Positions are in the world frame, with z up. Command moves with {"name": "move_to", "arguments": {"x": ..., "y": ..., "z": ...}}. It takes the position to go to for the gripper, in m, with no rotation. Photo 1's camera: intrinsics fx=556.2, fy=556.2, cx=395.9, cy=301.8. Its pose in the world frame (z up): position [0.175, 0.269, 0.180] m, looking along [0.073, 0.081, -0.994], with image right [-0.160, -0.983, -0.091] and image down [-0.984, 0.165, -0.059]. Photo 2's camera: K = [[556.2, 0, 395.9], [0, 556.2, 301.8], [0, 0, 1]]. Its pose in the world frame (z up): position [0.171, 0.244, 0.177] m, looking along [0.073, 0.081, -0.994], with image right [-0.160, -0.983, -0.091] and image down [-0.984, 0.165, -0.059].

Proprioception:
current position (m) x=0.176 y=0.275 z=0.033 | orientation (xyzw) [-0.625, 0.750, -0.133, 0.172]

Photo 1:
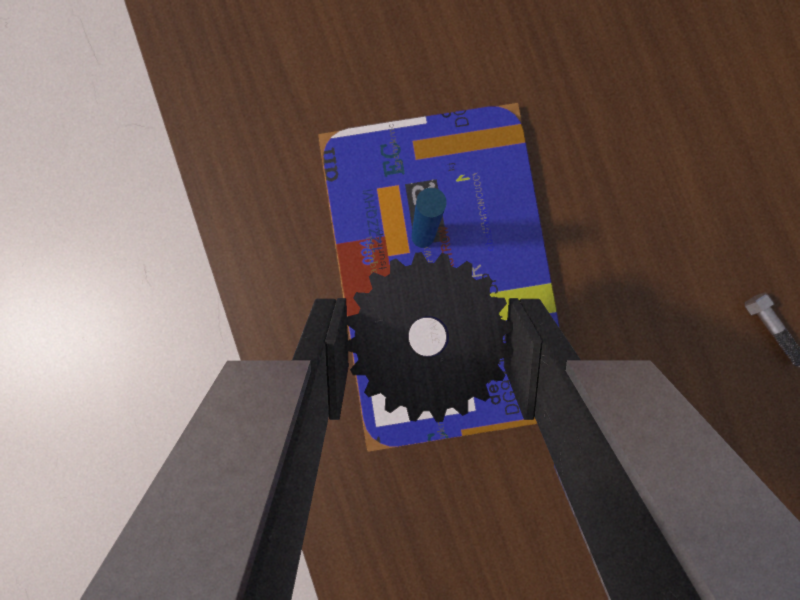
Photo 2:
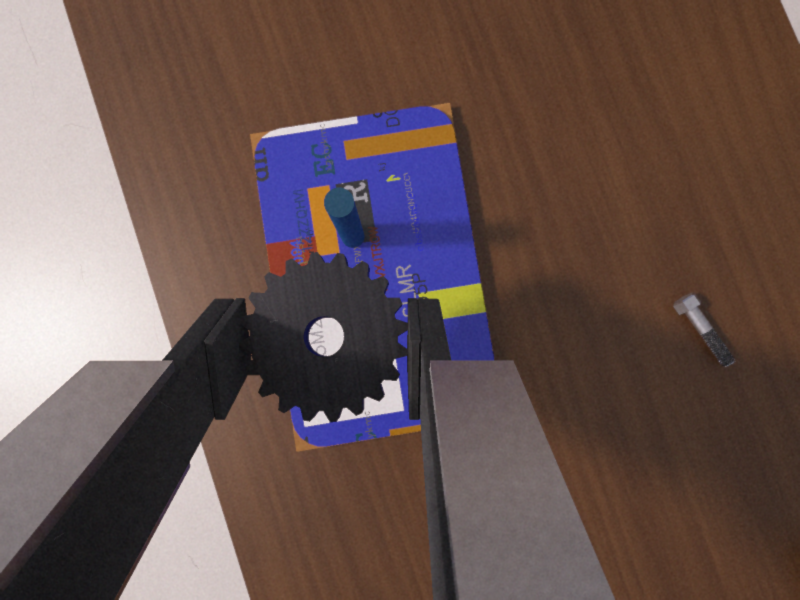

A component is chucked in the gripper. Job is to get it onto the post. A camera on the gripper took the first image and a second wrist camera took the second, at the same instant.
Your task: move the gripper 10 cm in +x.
{"name": "move_to", "arguments": {"x": 0.276, "y": 0.275, "z": 0.033}}
